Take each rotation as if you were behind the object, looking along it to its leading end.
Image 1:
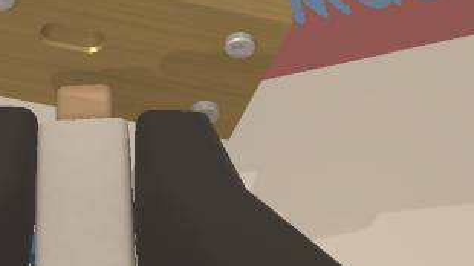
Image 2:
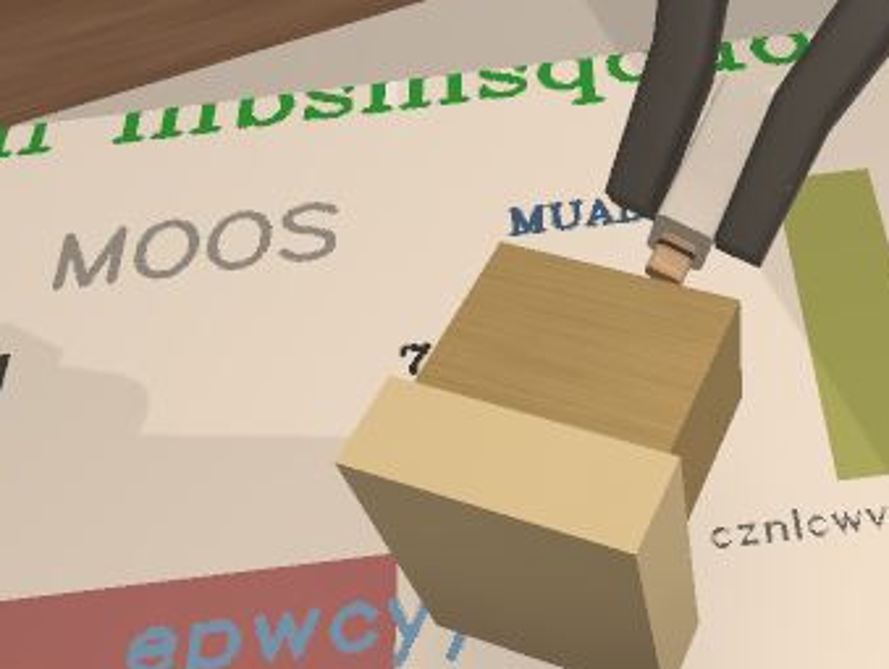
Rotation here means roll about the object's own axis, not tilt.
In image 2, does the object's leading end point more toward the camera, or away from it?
toward
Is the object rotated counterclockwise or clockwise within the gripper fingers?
counterclockwise
